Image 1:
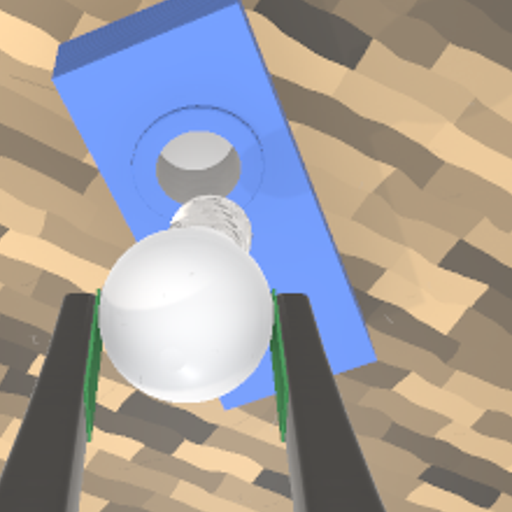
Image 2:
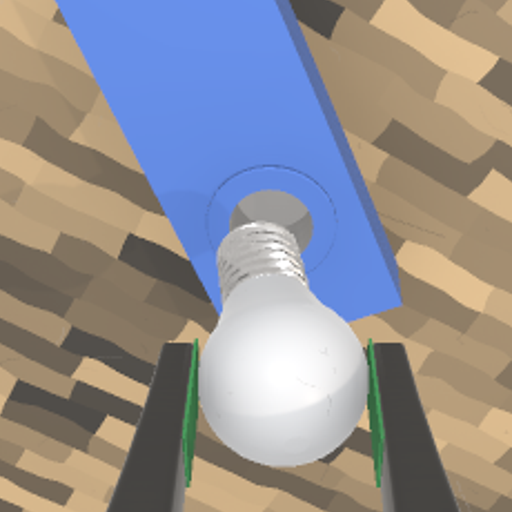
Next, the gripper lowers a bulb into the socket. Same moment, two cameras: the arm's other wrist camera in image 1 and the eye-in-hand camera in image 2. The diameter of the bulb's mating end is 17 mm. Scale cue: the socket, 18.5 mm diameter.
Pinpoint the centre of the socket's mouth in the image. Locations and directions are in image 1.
(198,169)
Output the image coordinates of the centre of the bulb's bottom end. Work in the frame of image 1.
(211,231)
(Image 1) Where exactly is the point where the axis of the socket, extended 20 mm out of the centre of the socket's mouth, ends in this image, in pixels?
(203,217)
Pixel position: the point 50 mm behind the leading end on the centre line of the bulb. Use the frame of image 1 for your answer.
(172,358)
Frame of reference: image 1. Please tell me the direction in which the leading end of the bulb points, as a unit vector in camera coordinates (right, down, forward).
[0.15, -0.42, 0.90]
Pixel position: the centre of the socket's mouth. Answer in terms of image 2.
(271,227)
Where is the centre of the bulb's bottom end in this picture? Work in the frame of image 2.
(257,253)
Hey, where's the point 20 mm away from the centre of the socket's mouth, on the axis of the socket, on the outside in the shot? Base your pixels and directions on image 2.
(266,275)
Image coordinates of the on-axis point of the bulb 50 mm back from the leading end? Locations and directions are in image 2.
(296,443)
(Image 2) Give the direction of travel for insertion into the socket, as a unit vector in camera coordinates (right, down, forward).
[0.04, -0.55, 0.84]
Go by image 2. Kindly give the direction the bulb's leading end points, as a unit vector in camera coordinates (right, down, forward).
[-0.15, -0.66, 0.74]
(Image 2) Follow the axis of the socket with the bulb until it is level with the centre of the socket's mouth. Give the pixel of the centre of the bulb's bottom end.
(262,210)
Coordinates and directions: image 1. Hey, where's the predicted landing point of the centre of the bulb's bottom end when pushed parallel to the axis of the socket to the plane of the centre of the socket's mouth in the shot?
(207,186)
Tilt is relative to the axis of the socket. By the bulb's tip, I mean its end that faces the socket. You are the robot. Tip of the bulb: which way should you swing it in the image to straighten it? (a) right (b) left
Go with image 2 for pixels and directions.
a
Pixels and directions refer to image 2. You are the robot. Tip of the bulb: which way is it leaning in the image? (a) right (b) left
b
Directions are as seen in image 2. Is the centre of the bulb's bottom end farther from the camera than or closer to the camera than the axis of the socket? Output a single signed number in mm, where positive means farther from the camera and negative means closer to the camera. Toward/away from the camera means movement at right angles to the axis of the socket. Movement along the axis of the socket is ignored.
-4.0
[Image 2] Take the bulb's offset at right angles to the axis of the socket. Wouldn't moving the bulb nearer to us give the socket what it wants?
No
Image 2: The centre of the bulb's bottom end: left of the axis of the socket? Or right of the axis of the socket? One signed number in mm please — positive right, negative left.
-2.3
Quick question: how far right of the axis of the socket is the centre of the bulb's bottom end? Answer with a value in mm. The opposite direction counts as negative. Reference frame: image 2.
-2.3
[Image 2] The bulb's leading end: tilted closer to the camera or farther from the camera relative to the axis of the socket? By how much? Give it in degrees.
Closer, 7 deg
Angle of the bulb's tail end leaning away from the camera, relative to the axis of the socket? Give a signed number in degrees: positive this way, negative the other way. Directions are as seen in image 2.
7
